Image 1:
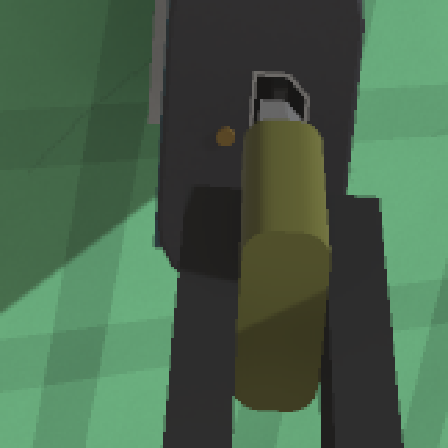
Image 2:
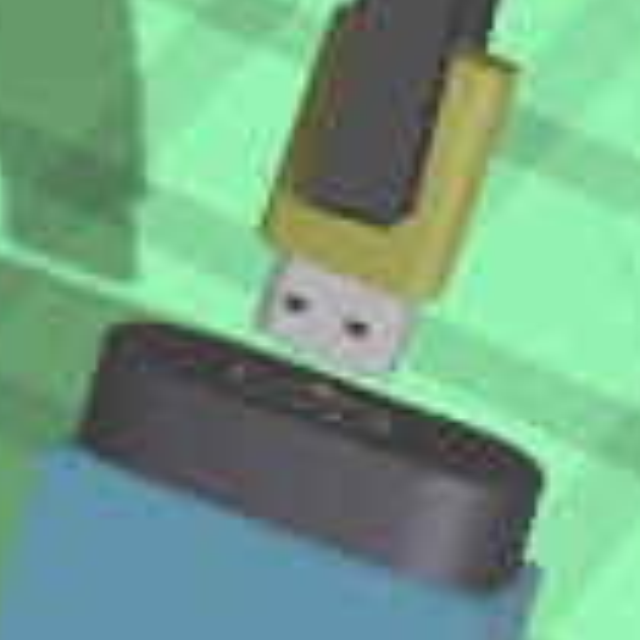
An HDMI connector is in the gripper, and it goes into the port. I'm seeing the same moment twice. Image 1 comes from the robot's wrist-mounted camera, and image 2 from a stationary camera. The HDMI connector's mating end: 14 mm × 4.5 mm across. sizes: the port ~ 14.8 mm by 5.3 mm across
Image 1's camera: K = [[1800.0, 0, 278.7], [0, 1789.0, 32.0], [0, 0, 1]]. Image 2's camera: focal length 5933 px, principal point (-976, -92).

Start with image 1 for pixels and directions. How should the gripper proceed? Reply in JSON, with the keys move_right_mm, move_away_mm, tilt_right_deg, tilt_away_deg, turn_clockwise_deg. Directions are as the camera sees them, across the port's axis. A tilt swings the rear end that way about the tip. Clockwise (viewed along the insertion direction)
{"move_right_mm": 0.0, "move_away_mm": -0.1, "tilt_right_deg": 0, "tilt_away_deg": 2, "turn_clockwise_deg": 0}
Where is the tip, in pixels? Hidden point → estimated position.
(276, 161)
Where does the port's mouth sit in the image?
(276, 139)
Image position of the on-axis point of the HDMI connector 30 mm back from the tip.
(280, 307)
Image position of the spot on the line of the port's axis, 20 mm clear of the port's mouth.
(277, 234)
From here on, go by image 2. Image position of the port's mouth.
(306, 399)
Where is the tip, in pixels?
(318, 353)
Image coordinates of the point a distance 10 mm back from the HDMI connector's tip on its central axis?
(351, 257)
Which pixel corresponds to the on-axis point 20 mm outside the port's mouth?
(363, 205)
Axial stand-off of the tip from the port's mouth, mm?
4.8 mm
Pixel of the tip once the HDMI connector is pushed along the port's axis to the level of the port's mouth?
(305, 399)
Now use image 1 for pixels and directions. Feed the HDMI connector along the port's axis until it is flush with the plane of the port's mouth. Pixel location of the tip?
(276, 140)
